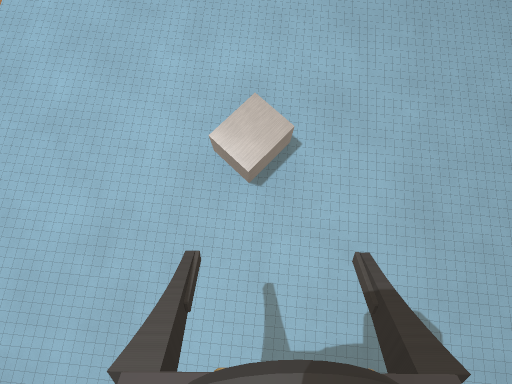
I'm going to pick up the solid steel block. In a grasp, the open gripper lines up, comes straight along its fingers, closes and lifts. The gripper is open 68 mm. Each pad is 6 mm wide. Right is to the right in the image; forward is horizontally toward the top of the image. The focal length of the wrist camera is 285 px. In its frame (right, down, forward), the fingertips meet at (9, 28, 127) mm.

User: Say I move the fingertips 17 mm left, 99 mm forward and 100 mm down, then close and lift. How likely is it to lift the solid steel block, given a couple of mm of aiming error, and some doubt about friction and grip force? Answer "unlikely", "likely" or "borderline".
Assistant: borderline

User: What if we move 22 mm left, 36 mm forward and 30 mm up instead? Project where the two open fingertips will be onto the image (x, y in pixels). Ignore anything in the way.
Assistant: (132, 154) and (314, 156)

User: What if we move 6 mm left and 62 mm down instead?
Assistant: (209, 257) and (312, 258)

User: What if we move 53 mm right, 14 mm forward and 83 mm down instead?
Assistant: (293, 238) and (385, 239)

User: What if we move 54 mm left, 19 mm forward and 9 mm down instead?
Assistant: (96, 214) and (234, 216)
